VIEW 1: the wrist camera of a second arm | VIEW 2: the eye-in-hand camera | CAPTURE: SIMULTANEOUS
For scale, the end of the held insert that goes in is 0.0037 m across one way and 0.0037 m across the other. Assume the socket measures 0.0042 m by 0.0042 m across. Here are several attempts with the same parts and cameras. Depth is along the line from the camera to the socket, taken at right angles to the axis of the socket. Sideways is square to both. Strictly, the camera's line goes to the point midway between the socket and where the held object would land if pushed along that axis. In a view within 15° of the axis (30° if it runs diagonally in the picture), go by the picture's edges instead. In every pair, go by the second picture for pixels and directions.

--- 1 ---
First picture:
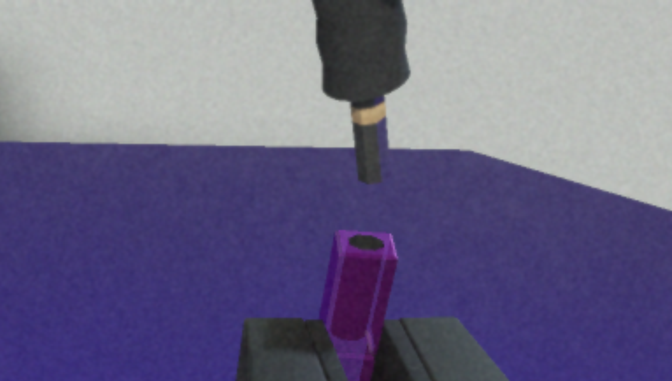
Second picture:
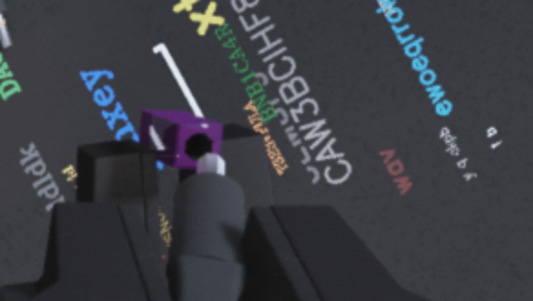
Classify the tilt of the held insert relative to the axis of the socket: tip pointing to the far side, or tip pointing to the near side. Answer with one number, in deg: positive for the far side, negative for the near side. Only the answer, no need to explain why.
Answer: 9.5
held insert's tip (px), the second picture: (210, 165)
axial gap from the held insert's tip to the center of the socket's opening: 9.6 mm

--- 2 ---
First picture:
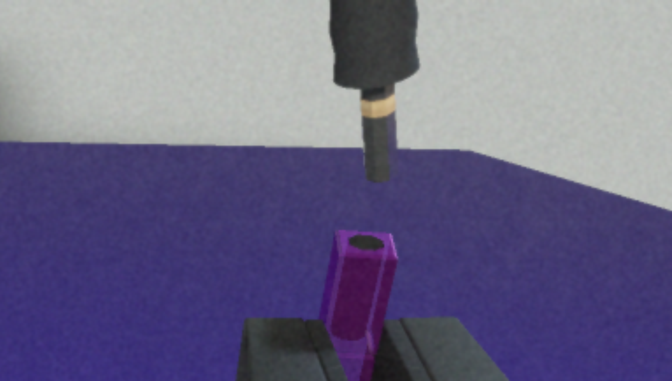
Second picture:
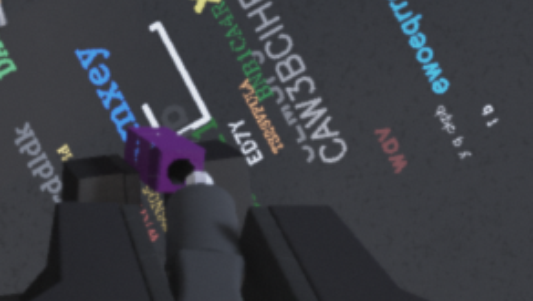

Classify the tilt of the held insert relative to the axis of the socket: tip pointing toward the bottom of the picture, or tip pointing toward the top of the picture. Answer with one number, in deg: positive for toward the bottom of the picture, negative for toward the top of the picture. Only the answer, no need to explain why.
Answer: -5.7
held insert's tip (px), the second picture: (198, 183)
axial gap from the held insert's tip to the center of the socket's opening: 9.0 mm

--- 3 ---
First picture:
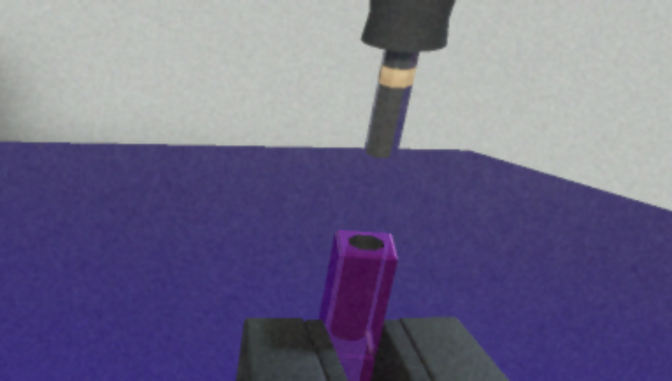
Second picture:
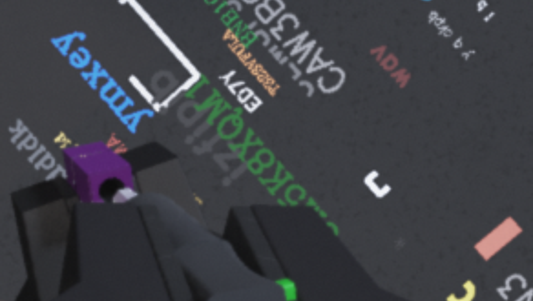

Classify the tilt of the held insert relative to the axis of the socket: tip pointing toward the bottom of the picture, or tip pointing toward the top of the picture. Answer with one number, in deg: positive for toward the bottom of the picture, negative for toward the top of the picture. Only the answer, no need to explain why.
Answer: 0.0
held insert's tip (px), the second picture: (125, 200)
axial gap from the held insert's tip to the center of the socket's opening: 11.4 mm

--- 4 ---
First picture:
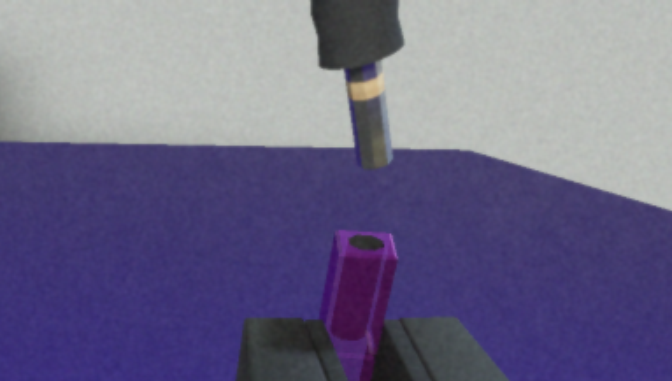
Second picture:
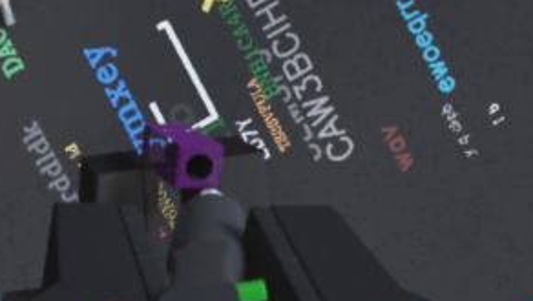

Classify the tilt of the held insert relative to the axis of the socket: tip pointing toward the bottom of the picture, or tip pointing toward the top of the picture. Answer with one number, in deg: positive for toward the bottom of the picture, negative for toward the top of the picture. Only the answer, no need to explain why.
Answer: -0.7
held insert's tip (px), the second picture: (210, 201)
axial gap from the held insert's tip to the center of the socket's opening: 11.6 mm

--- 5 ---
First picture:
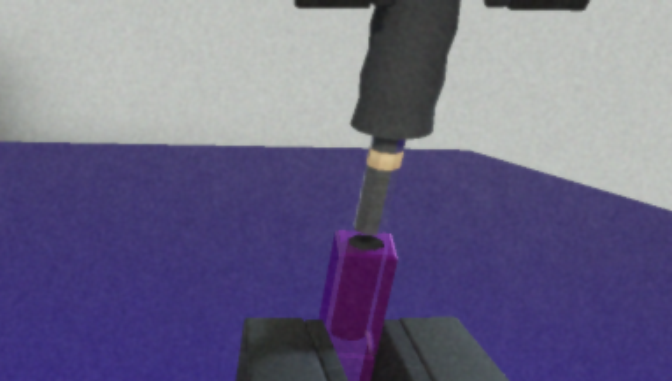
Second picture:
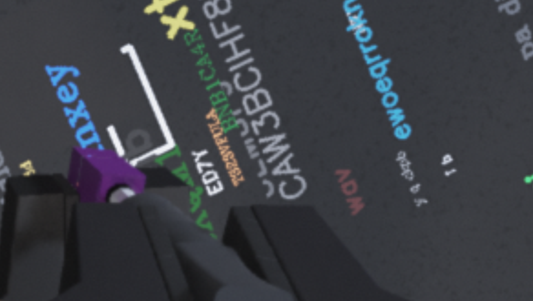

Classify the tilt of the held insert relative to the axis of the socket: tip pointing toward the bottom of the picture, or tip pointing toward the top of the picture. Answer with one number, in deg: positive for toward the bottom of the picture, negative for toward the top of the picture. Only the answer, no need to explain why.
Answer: -0.1
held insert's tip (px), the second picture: (122, 200)
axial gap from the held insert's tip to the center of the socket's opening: 1.9 mm

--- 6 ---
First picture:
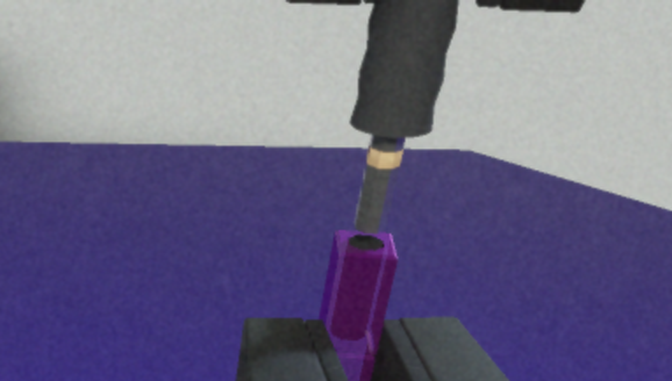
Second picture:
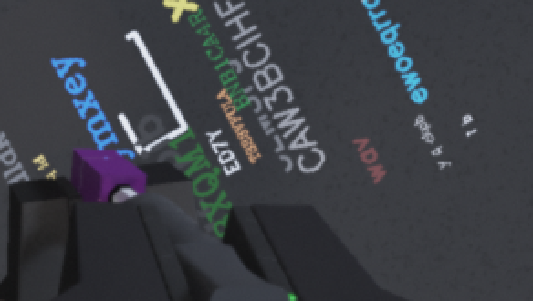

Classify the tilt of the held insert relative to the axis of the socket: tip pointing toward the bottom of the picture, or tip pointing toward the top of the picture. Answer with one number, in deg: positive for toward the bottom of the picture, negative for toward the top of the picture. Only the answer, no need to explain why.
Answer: 0.0
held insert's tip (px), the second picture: (124, 200)
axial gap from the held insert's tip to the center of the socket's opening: 2.0 mm
